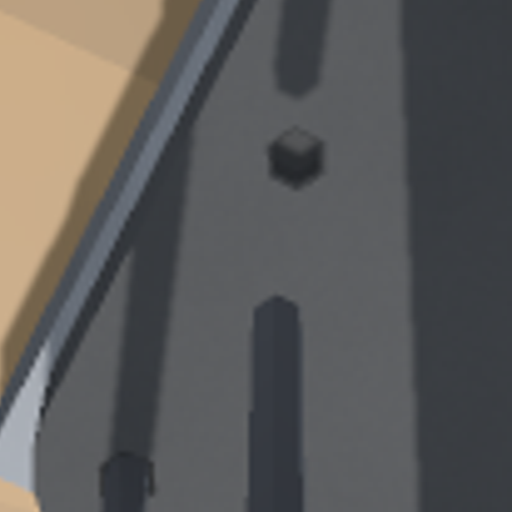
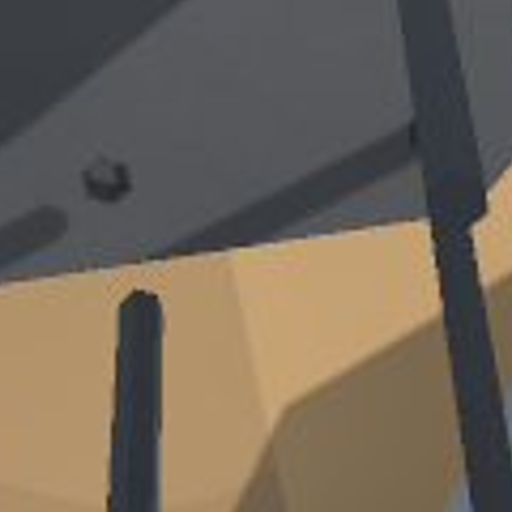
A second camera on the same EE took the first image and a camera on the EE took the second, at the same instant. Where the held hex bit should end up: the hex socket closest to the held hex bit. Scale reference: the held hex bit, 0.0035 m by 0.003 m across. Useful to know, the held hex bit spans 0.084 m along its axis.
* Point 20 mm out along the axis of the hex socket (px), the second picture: (92, 284)
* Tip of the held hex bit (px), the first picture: (277, 318)
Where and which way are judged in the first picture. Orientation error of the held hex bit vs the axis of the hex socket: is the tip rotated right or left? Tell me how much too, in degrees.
1 deg right
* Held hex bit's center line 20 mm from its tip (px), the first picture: (276, 428)
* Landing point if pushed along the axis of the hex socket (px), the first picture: (274, 210)
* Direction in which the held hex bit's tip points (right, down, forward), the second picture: [0.01, -0.48, 0.88]
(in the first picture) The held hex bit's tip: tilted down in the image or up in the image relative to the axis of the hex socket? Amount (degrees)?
1 deg up
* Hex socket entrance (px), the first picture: (296, 158)
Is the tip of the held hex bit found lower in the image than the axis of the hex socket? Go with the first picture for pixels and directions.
Yes
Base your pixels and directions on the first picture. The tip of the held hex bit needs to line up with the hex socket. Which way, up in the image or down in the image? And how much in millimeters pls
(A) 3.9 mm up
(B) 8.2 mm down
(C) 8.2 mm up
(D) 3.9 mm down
A
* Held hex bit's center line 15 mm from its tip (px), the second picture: (137, 400)
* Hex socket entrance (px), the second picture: (106, 183)
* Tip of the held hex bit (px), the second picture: (141, 308)
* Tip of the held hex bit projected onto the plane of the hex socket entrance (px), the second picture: (153, 171)
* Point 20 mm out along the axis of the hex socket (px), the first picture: (300, 234)
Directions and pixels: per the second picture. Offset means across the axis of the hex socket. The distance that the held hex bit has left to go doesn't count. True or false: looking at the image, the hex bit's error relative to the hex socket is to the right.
True
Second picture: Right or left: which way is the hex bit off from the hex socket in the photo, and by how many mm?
Right, 3.9 mm
